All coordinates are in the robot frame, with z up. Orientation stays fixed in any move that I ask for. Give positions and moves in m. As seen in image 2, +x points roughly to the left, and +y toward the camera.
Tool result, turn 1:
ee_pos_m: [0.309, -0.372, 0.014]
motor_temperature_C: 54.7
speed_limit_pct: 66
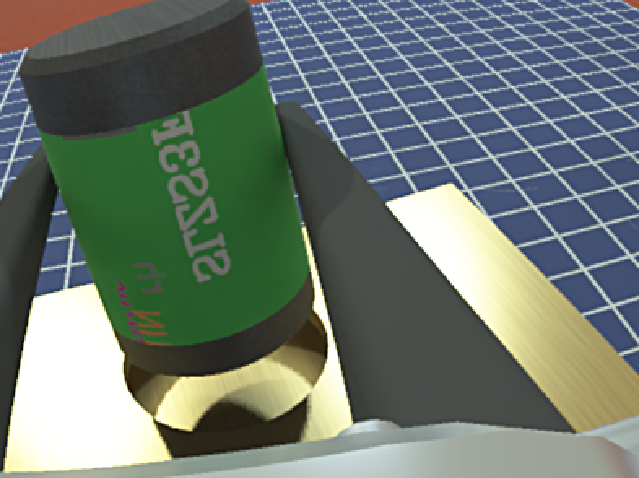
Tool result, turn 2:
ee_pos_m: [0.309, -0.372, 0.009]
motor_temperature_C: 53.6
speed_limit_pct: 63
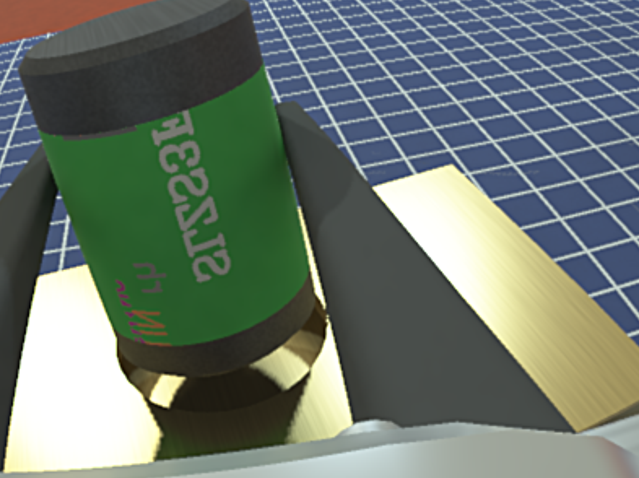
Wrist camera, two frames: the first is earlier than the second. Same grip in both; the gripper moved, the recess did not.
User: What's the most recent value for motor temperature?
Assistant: 53.6 C
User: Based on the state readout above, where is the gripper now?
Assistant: [0.309, -0.372, 0.009]
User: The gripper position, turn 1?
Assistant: [0.309, -0.372, 0.014]
